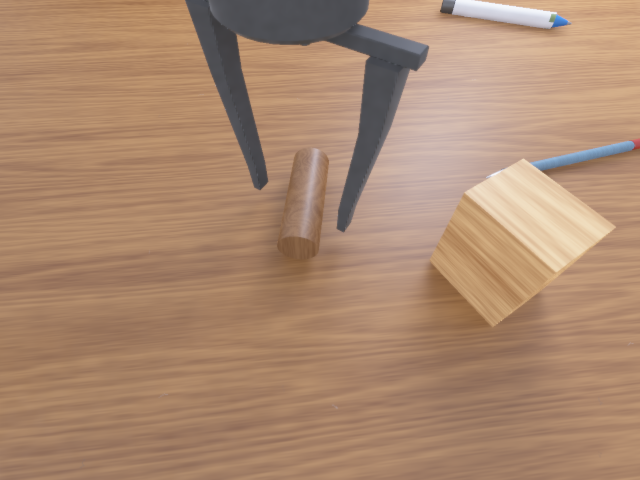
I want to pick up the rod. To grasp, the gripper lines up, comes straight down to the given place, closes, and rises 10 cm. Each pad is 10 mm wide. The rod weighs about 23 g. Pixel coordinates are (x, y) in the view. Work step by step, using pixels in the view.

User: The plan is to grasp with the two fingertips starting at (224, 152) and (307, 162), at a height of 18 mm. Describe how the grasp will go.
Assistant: Way in: a finger hits the rod at (310, 149).
Answer: A finger hits the rod on the way in.
